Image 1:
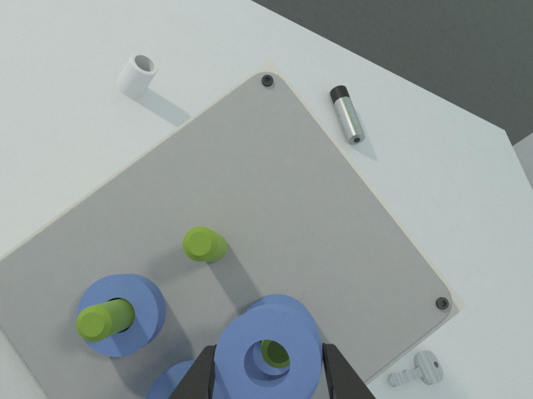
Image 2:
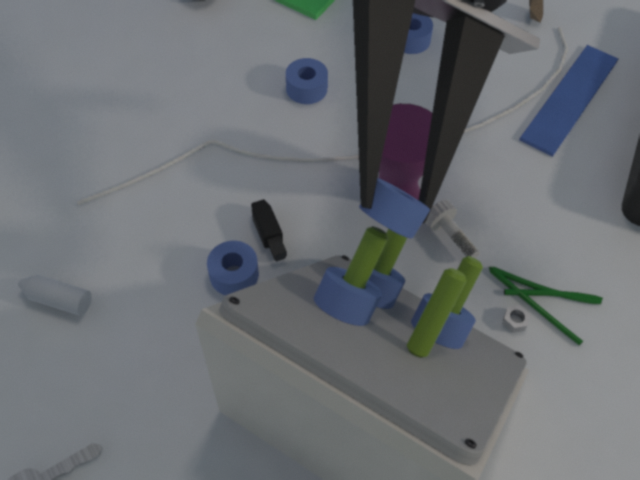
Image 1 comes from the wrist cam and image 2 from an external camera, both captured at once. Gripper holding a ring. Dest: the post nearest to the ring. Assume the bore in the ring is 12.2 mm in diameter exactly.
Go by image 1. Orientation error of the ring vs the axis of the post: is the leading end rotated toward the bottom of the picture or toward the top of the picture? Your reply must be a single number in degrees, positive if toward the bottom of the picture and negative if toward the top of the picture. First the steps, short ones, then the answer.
Leading end at [273, 353]
10 mm back along its center line: [269, 359]
If it were straight, that would be at [274, 359]
The difference has a component of 0.2 px toward the bottom of the picture
At about 3.81 px/mm, that's 0.2 / 3.81 = 0.1 mm
Its back end leans asin(0.1 / 10) = 1° that way, so its leading end points toward the top of the picture
Final answer: -1
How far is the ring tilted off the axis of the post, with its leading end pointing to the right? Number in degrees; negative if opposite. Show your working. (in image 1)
Leading end at [273, 353]
10 mm back along its center line: [269, 359]
If it were straight, that would be at [274, 359]
The difference has a component of 4.9 px to the left
At about 3.72 px/mm, that's 4.9 / 3.72 = 1.3 mm
Its back end leans asin(1.3 / 10) = 7° that way, so its leading end points to the right
Final answer: 7
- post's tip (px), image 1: [279, 350]
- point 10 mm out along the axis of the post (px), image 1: [280, 356]
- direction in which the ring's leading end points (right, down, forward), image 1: [0.13, 0.11, 0.99]
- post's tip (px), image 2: [378, 229]
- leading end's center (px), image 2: [385, 222]
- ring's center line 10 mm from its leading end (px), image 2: [397, 203]
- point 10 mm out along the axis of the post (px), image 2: [388, 210]
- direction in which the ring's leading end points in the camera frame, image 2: [-0.50, 0.85, 0.19]
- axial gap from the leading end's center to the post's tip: 4.3 mm
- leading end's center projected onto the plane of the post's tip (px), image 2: [381, 230]
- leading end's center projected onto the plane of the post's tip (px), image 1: [273, 351]
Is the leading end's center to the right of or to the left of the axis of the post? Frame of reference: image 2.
right
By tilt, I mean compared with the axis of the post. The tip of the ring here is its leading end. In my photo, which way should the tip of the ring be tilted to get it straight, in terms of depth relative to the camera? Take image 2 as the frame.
Away from the camera
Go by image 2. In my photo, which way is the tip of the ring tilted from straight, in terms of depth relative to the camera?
Toward the camera
